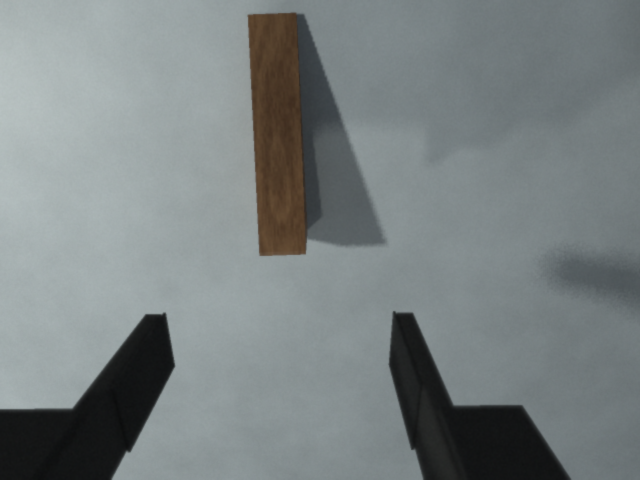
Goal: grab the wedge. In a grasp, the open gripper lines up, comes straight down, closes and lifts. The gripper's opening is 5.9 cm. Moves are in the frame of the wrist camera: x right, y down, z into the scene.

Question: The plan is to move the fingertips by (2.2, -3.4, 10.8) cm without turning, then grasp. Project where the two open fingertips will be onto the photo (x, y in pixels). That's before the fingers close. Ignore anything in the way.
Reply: (286, 226) and (393, 225)

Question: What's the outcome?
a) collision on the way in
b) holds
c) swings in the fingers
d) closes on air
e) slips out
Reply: a

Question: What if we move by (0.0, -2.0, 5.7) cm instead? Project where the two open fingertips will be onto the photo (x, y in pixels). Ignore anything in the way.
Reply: (224, 255) and (365, 254)

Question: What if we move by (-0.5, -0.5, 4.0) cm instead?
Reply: (199, 299) and (357, 298)

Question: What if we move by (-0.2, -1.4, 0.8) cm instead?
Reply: (176, 284) and (379, 283)
